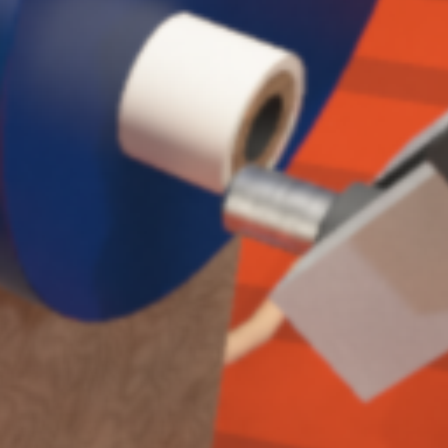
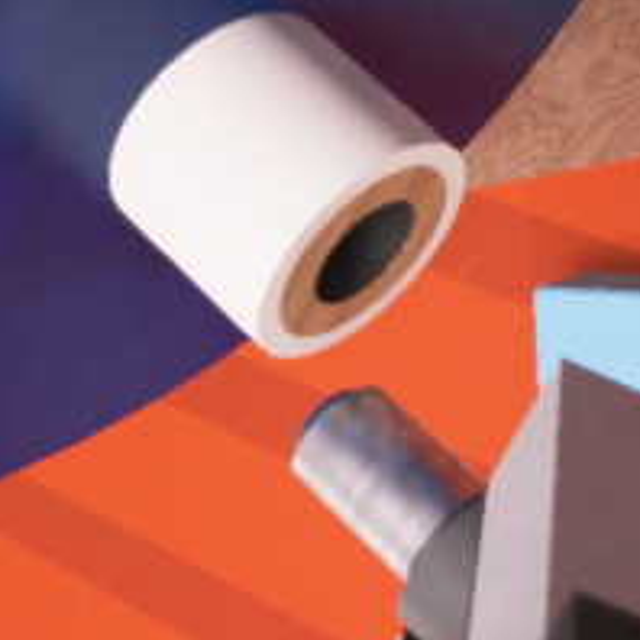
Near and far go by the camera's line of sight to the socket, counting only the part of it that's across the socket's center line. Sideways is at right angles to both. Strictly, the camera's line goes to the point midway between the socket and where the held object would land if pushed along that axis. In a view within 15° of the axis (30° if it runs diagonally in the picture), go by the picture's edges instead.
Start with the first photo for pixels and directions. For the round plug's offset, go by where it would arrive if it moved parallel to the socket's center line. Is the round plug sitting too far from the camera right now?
No
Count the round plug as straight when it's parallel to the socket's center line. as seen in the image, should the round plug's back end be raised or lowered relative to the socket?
it should be lowered.
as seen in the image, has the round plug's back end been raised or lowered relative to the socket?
it's been raised.
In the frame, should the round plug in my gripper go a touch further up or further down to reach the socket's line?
up
